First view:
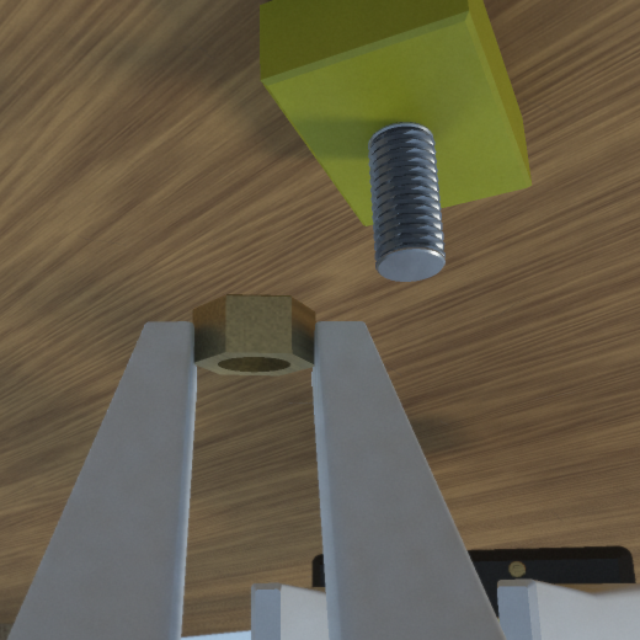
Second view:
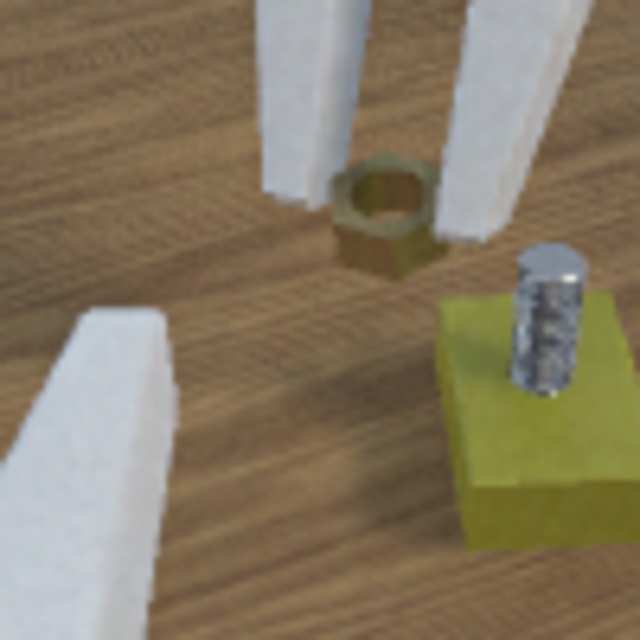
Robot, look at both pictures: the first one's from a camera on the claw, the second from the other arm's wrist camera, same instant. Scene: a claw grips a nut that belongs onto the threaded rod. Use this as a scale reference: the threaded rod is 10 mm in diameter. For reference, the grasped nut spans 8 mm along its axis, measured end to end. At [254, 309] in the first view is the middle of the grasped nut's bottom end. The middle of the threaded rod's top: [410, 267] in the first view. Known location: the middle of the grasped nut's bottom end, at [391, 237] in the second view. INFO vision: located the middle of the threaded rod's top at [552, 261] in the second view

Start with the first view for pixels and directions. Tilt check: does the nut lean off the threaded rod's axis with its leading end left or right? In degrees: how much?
right, 1°
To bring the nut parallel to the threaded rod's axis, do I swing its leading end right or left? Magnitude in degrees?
left, 1°
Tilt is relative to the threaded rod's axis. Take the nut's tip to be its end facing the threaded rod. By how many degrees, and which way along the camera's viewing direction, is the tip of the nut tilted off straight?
10° toward the camera
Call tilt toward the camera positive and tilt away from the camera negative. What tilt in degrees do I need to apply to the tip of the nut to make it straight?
-10°
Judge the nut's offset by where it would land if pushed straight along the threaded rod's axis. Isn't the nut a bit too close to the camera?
No
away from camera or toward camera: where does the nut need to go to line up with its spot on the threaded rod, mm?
toward camera, 5 mm
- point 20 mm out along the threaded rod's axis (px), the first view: [421, 399]
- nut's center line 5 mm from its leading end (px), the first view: [254, 341]
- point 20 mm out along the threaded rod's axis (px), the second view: [563, 143]
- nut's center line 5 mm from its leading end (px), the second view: [389, 212]
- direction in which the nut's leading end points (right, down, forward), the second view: [0.09, 0.65, 0.75]
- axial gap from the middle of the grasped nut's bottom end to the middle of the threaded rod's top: 3 mm
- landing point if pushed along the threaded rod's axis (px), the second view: [391, 254]
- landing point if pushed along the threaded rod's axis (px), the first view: [254, 291]
